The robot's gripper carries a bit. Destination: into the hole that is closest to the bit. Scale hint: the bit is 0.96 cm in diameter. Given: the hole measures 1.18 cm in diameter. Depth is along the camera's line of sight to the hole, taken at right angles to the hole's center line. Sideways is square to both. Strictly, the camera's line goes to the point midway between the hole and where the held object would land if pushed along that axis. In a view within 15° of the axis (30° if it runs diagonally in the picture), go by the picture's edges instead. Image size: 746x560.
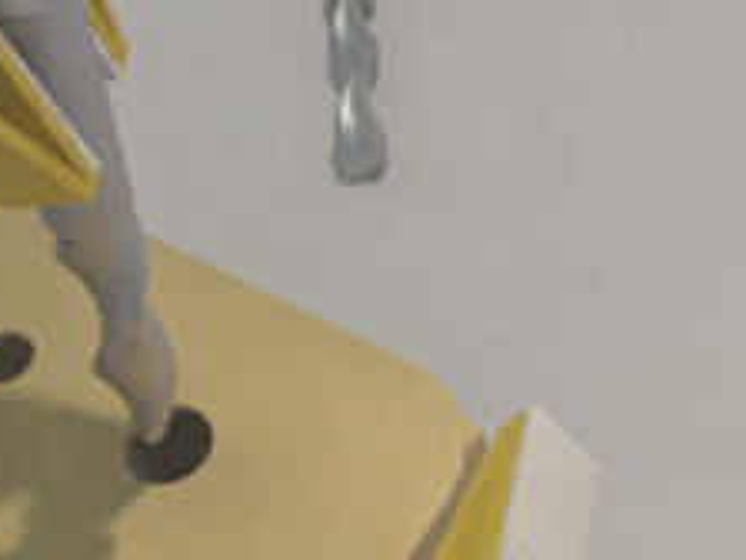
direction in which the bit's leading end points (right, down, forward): [-0.14, 0.57, 0.81]
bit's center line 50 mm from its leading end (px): (75, 166)
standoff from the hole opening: 7.3 mm
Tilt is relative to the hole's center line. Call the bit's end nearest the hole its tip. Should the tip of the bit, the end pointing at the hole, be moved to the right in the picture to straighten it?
Yes
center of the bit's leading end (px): (147, 411)
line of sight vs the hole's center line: 33 deg
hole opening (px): (168, 444)
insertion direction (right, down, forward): [0.00, 0.55, 0.84]
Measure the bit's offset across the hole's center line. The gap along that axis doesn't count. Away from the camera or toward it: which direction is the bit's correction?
Toward the camera.
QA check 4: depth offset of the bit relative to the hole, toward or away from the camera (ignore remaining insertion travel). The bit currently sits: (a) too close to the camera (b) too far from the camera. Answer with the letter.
b
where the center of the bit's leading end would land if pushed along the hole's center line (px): (164, 437)
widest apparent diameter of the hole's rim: 94 px
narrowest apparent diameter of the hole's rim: 75 px
